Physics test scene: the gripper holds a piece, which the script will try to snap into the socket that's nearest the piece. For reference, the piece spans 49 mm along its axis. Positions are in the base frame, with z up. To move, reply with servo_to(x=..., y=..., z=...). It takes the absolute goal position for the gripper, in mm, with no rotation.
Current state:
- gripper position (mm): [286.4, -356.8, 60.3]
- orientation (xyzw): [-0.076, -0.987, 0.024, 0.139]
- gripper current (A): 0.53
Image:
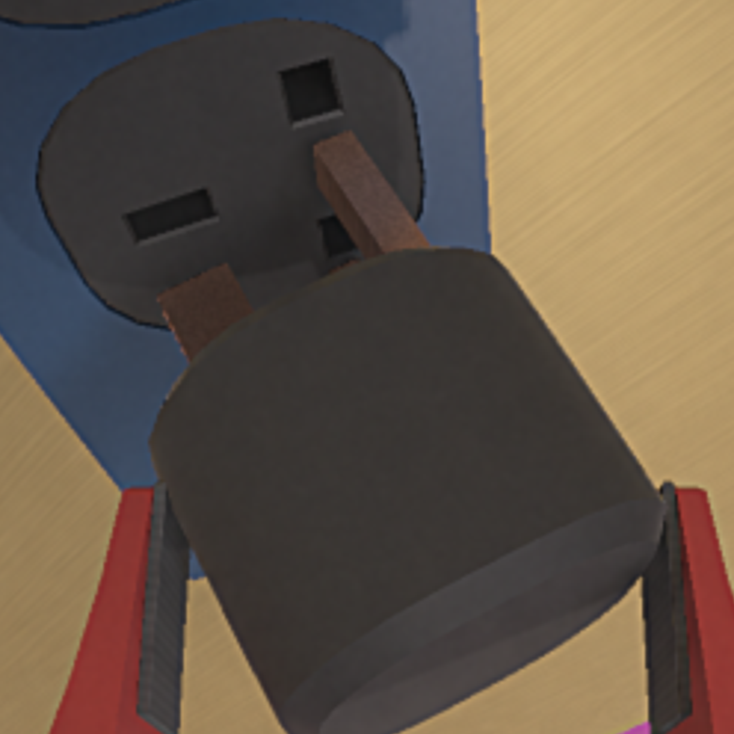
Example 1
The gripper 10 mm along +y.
servo_to(x=286.4, y=-346.8, z=60.3)
